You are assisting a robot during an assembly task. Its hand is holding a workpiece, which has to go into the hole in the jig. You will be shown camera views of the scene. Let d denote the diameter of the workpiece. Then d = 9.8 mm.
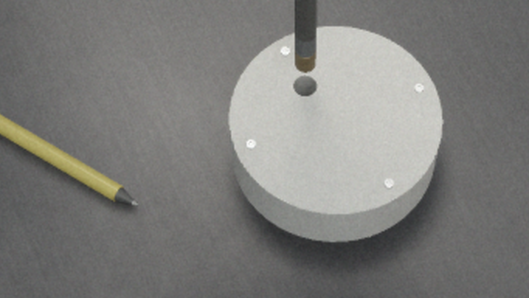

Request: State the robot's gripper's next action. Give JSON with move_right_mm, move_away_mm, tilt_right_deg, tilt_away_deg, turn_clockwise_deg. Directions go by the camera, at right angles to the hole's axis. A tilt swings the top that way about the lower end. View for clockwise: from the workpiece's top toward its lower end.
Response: {"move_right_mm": 0.3, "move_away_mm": -0.6, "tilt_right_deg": 1, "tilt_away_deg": 0, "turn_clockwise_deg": 0}
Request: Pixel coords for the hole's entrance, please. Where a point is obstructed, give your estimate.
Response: (305, 86)
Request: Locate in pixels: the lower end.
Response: (305, 64)
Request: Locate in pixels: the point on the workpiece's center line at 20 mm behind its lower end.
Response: (305, 41)
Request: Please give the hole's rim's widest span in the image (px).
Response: 24
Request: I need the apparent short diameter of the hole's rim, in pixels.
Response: 21
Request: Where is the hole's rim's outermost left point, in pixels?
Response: (293, 85)
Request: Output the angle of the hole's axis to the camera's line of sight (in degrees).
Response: 30
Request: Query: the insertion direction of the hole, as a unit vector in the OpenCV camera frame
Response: [-0.01, 0.42, 0.91]
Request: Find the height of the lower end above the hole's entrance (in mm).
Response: 18.6
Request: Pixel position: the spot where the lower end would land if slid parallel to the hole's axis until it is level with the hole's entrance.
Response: (304, 84)
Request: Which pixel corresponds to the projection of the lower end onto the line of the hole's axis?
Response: (305, 65)
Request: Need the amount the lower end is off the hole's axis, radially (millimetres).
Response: 0.7
